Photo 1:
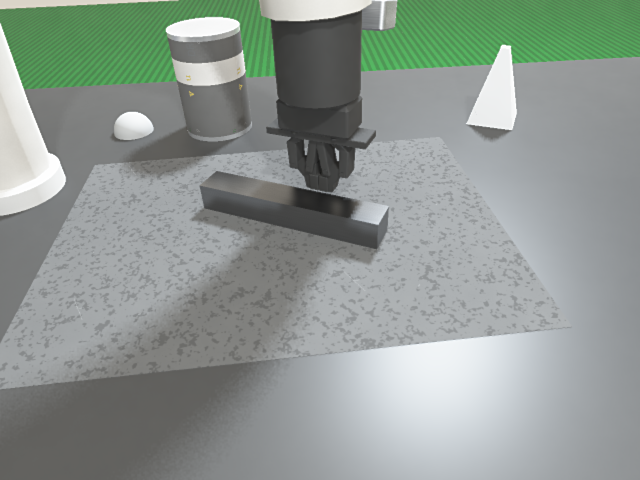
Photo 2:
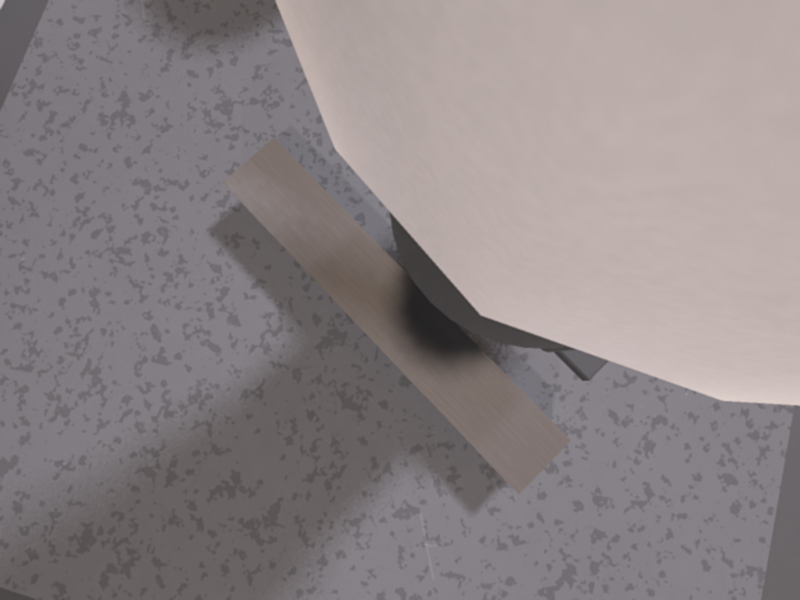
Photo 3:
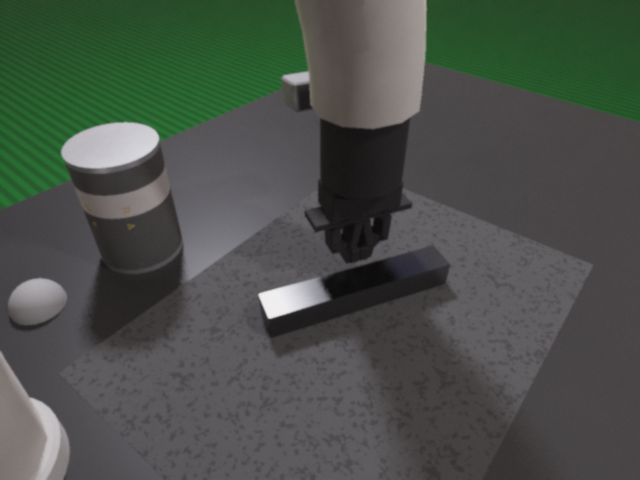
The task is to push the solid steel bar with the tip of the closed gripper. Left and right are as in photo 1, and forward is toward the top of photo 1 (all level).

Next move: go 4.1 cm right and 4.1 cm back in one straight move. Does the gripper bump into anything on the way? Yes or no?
Yes
